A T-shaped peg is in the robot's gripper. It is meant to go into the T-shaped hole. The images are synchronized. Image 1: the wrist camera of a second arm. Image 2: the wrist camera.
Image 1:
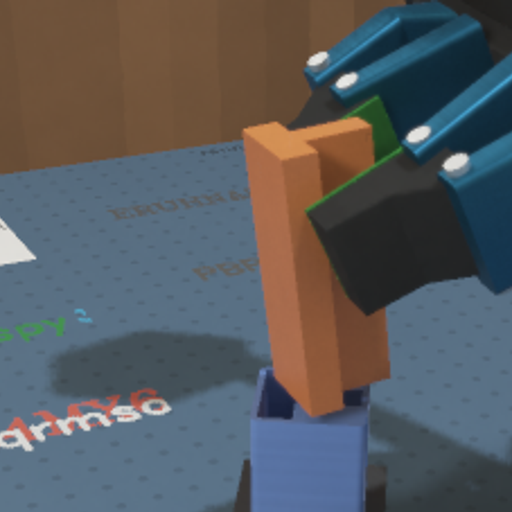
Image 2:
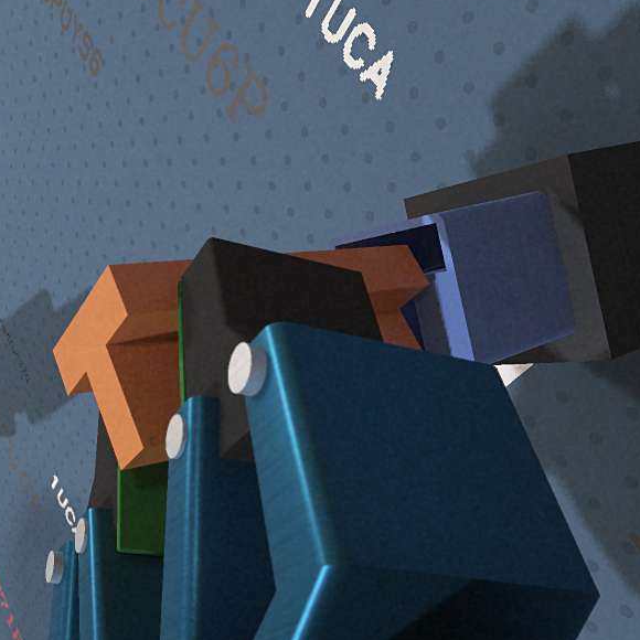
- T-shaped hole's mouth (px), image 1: [311, 395]
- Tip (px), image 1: [338, 384]
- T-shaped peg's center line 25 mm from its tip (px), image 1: [327, 271]
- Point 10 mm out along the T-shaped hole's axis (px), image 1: [312, 352]
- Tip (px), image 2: [395, 338]
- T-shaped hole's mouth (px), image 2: [396, 300]
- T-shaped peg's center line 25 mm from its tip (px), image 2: [272, 356]
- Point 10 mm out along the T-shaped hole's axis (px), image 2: [351, 313]
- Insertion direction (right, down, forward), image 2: [0.84, -0.20, 0.50]
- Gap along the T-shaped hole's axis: 2.7 mm
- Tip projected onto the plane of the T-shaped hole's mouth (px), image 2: [407, 334]
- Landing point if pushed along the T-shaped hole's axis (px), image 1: [338, 395]

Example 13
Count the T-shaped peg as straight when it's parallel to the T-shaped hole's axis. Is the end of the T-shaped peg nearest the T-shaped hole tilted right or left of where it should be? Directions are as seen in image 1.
right

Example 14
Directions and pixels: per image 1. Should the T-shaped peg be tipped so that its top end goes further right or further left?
right

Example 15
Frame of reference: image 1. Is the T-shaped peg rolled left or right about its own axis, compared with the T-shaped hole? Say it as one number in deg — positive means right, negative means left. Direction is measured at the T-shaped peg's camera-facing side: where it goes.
26.4

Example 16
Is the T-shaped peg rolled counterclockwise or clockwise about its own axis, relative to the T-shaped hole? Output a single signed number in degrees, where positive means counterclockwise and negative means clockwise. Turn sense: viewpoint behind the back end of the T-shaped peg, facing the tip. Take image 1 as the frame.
26.4

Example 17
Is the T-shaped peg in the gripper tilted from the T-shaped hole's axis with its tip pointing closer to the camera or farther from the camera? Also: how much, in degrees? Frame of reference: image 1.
0.7° closer

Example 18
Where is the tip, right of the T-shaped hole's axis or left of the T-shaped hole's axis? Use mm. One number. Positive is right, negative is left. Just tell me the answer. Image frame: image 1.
5.7

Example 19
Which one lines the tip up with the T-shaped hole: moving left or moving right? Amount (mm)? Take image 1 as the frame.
5.7 mm left
